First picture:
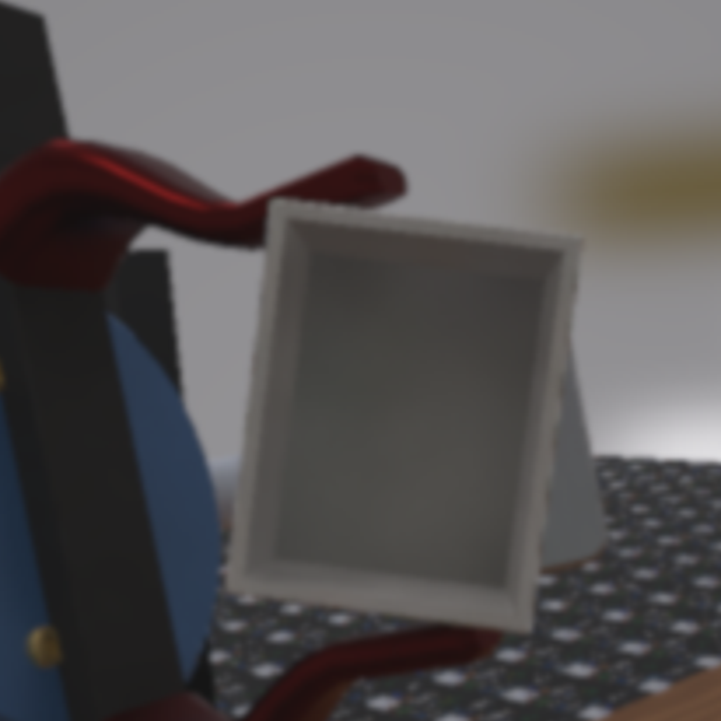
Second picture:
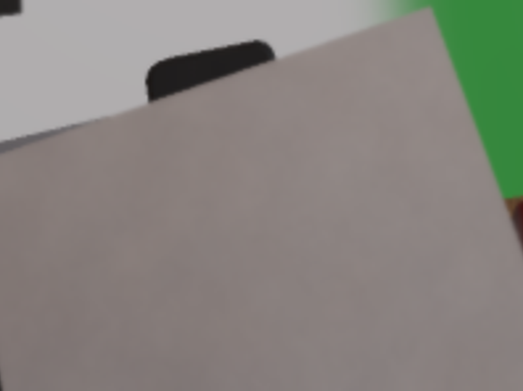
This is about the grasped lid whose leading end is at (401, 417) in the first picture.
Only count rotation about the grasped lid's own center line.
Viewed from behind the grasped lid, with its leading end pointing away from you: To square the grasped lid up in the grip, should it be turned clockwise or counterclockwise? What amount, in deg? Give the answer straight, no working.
clockwise, 19.5°

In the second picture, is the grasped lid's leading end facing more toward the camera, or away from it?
away

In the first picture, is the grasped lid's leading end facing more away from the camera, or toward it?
toward

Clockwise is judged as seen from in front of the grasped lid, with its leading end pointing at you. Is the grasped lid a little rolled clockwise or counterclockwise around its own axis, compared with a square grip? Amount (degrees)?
clockwise, 19.5°
